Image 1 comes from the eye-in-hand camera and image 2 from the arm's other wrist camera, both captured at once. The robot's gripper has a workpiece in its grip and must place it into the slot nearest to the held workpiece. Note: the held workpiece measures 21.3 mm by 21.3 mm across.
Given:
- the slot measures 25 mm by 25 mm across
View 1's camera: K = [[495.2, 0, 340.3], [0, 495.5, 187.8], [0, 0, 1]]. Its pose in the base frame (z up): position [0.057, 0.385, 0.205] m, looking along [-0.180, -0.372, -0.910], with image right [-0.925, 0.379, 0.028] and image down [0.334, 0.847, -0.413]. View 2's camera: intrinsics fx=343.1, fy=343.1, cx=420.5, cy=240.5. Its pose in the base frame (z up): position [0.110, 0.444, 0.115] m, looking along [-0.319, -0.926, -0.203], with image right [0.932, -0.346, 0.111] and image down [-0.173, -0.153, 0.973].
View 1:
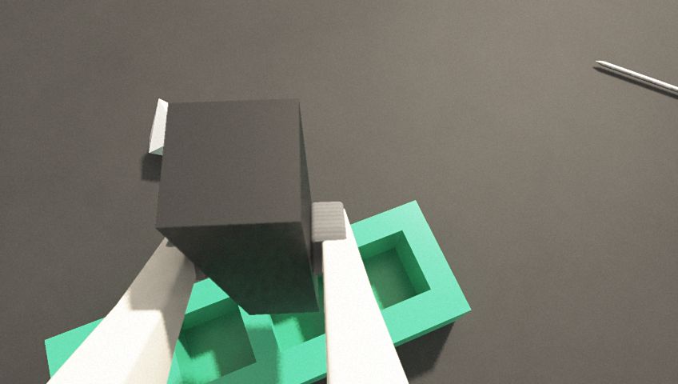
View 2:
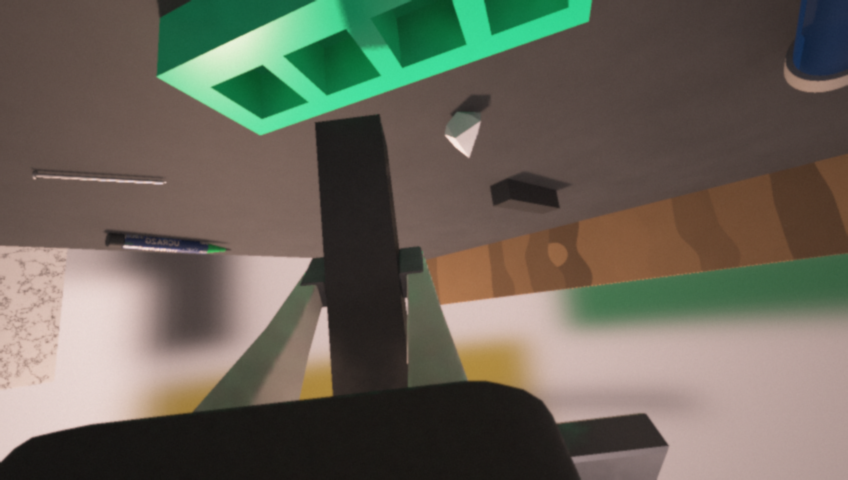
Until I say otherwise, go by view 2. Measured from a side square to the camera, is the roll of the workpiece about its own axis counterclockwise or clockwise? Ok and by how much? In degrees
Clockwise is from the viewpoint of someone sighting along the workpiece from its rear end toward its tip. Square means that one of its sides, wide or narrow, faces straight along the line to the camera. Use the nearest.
9 degrees counterclockwise
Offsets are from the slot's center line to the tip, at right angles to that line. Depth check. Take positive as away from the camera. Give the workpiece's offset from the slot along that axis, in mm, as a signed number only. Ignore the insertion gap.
+2.3
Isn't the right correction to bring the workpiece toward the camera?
Yes
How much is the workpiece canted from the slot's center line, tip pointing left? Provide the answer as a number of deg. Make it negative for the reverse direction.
1
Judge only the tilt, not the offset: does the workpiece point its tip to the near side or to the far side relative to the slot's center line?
Far side
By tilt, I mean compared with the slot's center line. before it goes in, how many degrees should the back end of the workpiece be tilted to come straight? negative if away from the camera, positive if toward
-2°
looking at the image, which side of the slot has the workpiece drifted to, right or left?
right
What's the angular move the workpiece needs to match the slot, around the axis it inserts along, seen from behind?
19 degrees counterclockwise
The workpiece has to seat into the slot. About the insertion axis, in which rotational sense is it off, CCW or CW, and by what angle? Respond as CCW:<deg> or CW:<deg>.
CW:19
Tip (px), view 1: [284, 279]
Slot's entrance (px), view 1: [301, 305]
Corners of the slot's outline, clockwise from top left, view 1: [257, 285], [321, 261], [346, 324], [280, 352]
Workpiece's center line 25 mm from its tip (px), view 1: [275, 259]
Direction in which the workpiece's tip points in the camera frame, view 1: [-0.01, 0.38, 0.92]
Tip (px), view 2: [354, 135]
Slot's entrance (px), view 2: [335, 66]
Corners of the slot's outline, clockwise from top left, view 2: [282, 55], [345, 28], [381, 75], [326, 95]
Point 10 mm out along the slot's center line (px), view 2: [336, 90]
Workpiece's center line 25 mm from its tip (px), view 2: [360, 200]
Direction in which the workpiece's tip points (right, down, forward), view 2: [-0.13, -0.96, 0.23]
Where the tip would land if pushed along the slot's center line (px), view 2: [349, 71]
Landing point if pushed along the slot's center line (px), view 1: [289, 296]
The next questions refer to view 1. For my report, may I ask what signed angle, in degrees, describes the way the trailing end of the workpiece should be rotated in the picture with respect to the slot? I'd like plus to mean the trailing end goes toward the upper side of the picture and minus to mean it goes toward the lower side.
+2°
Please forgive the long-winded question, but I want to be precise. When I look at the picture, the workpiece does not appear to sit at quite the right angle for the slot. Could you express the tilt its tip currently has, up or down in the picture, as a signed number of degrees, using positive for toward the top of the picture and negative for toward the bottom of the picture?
+2°
